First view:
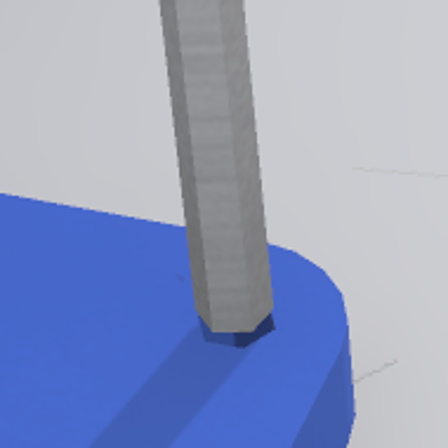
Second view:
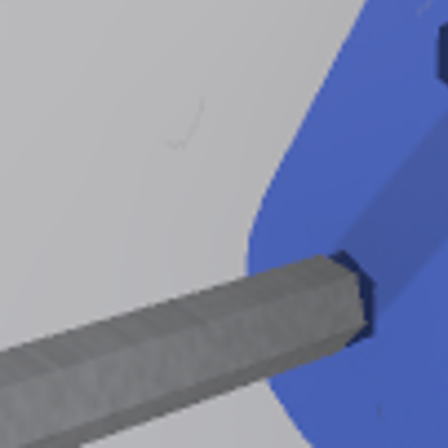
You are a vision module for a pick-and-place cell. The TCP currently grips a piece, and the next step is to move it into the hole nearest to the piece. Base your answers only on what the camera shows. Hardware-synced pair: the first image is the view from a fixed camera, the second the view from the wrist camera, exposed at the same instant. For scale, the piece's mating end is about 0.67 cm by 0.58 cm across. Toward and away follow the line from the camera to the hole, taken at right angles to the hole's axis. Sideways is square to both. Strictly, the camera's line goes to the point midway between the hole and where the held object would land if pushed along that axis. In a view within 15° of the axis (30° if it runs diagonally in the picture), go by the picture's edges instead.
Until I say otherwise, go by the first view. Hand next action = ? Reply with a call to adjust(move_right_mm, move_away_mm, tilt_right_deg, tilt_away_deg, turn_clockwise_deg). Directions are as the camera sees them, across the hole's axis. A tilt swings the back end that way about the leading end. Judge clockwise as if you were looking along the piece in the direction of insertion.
adjust(0.1, 0.1, 0, 0, 17)
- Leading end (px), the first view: (234, 312)
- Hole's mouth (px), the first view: (236, 321)
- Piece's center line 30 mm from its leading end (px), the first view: (204, 29)
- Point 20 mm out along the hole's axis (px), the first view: (216, 137)
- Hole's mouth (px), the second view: (341, 299)
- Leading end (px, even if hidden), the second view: (333, 301)
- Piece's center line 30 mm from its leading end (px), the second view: (31, 401)
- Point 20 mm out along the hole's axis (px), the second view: (154, 361)
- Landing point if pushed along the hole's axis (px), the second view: (342, 298)
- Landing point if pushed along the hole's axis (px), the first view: (235, 322)
